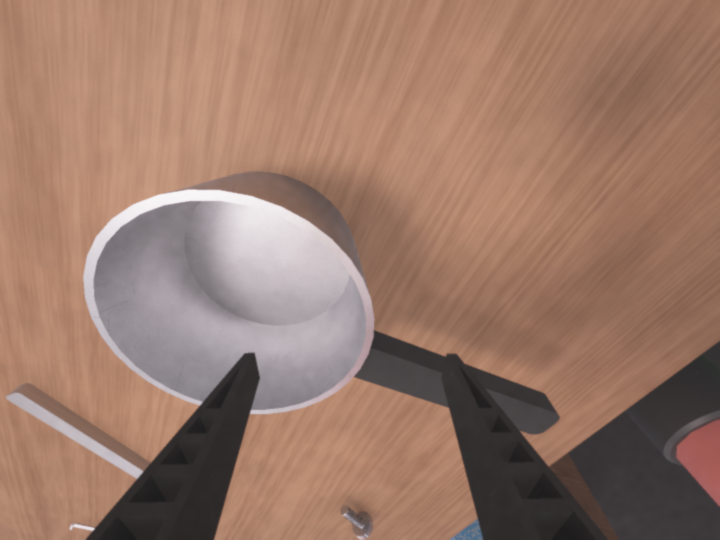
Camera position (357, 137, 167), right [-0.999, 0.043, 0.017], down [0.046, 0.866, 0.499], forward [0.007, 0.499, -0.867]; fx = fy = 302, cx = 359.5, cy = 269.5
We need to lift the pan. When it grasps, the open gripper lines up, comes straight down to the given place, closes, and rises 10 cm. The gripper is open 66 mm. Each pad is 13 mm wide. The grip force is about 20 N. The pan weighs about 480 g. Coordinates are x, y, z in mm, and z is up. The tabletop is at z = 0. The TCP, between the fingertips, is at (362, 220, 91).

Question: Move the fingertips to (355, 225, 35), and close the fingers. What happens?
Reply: It's held firmly, and lifts cleanly.

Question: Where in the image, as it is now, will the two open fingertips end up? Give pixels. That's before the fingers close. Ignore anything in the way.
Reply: (302, 289) and (428, 290)

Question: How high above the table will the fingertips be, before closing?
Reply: 35 mm
